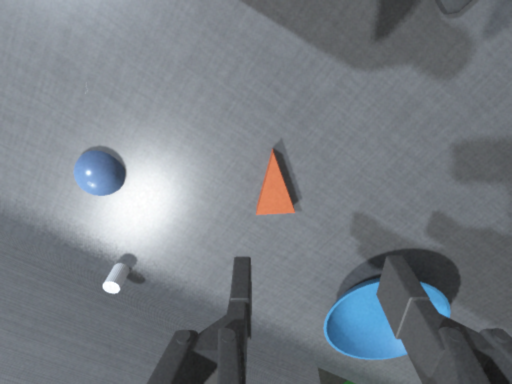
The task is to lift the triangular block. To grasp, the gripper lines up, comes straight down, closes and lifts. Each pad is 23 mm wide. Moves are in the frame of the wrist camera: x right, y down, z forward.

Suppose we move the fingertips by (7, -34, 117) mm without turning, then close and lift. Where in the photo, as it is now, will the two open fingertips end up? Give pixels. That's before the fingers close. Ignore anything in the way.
(261, 198) and (331, 197)

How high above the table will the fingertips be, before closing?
23 mm

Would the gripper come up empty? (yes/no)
yes

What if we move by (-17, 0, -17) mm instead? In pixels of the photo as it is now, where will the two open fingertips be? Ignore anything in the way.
(209, 288) and (355, 287)

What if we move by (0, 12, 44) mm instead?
(252, 275) and (350, 274)
